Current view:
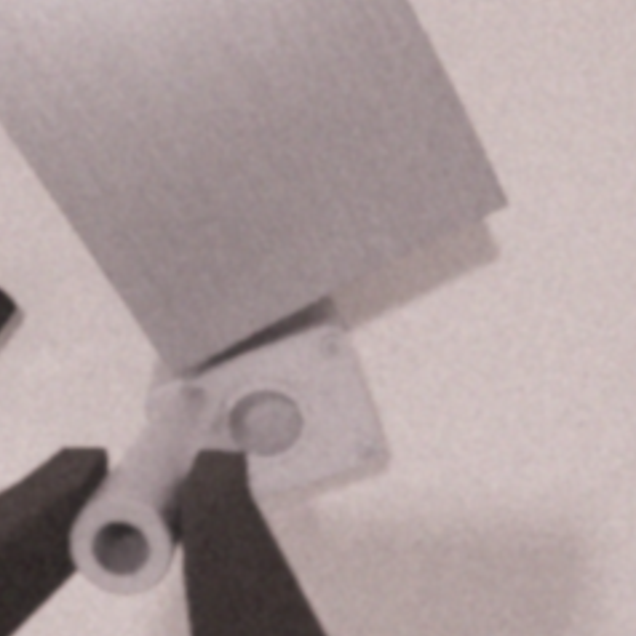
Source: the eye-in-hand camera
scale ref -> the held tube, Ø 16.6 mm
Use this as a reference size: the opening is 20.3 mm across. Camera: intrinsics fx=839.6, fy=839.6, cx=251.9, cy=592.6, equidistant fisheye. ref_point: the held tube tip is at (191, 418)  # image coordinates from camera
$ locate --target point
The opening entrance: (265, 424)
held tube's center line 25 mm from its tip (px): (176, 445)
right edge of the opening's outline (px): (303, 424)
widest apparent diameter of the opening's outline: 75 px
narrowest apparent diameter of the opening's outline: 68 px
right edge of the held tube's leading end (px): (224, 419)
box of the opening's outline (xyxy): [227, 389, 302, 457]
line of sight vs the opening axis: 25°
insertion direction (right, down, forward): [-0.02, -0.59, 0.81]
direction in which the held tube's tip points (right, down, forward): [0.06, -0.43, 0.90]
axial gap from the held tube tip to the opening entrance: 14.9 mm
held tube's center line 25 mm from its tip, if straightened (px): (186, 464)
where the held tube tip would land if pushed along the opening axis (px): (193, 395)

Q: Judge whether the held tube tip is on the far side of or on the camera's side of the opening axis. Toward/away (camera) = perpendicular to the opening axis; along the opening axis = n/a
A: camera's side

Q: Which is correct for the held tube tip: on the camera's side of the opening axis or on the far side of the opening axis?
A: camera's side

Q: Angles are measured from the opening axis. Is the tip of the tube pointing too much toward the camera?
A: No

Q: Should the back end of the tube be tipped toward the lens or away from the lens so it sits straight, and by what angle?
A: Away from the lens, 10°

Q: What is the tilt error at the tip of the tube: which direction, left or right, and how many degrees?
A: Right, 5°

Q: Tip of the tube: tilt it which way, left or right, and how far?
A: 5° to the left
